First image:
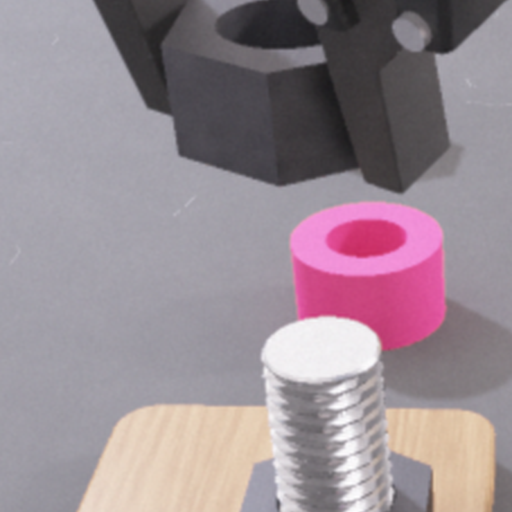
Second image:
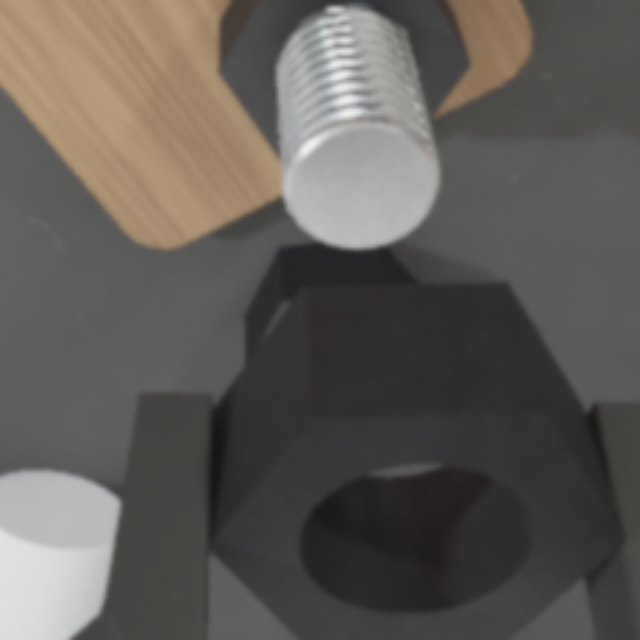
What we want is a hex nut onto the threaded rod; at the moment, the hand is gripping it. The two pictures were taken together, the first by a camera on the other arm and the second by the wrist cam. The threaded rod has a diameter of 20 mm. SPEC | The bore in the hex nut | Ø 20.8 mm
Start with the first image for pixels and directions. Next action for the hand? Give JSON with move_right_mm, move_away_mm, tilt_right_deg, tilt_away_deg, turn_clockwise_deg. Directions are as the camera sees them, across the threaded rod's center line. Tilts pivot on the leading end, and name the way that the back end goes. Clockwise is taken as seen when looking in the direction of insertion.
{"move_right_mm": 0.0, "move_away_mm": 0.0, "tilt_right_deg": 0, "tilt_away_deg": 0, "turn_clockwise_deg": 0}
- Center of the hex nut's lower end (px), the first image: [300, 131]
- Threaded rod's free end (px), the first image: [321, 347]
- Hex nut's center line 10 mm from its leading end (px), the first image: [293, 68]
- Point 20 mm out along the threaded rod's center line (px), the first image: [310, 239]
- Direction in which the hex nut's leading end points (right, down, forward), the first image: [-0.01, 0.82, 0.57]
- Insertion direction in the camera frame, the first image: [-0.02, 0.82, 0.57]
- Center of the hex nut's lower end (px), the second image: [395, 406]
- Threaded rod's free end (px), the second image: [362, 190]
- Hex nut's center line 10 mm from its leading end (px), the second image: [406, 483]
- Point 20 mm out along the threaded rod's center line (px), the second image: [377, 291]
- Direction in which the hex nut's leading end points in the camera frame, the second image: [0.01, -0.63, 0.78]
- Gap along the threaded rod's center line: 38 mm
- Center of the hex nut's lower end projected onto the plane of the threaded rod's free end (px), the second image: [362, 189]
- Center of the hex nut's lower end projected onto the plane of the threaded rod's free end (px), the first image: [321, 346]
